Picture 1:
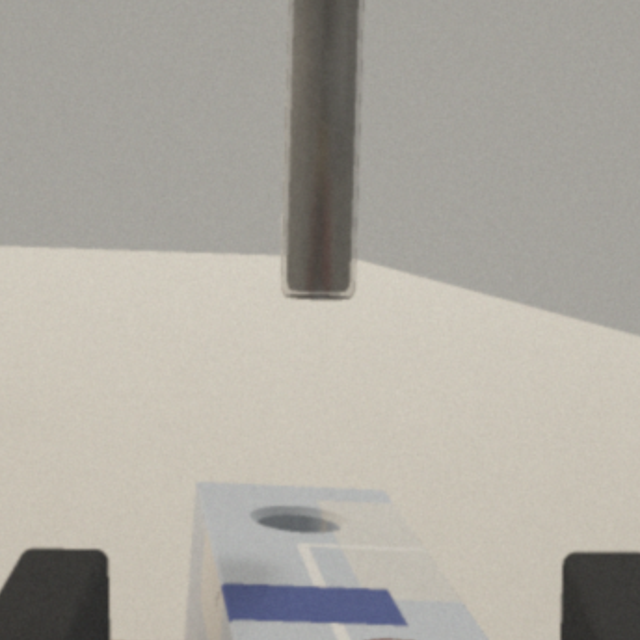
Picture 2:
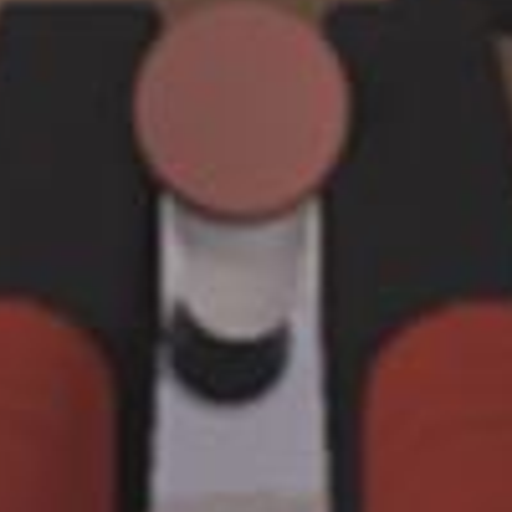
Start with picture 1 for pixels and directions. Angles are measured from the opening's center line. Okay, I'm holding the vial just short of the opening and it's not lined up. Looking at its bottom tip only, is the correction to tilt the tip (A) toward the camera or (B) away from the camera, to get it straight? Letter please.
B
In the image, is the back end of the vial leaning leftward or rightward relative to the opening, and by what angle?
Leftward, 3°
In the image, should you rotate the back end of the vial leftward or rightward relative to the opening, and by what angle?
Rightward, 3°
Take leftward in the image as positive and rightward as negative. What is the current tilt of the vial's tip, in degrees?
-3°
